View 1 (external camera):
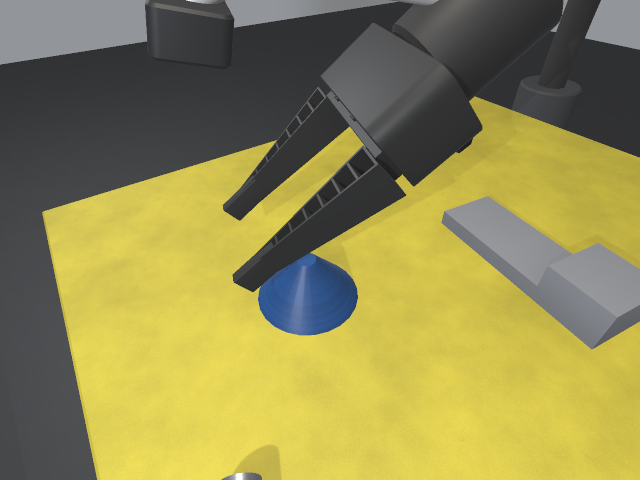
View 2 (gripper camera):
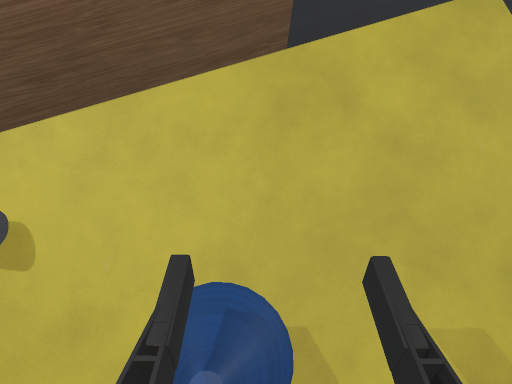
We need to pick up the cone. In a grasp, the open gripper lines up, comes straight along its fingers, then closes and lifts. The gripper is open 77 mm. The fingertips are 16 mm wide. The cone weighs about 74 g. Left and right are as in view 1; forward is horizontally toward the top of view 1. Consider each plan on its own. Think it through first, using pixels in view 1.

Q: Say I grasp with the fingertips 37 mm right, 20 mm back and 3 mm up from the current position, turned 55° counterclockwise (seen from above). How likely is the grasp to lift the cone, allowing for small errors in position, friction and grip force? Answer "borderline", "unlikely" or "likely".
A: Open fingertips: [234, 248] and [330, 271]
Their height above the table: 43 mm
Way in: clear.
The fingers overlap it by 4 mm from their tips.
They meet a corner or a slope.
That's too steep for friction to hold.
Answer: unlikely

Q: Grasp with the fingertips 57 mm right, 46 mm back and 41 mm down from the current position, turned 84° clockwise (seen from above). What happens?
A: Open fingertips: [260, 340] and [355, 310]
Their height above the table: -2 mm
Way in: a finger hits the table at [264, 358].
Answer: A finger hits the table on the way in.
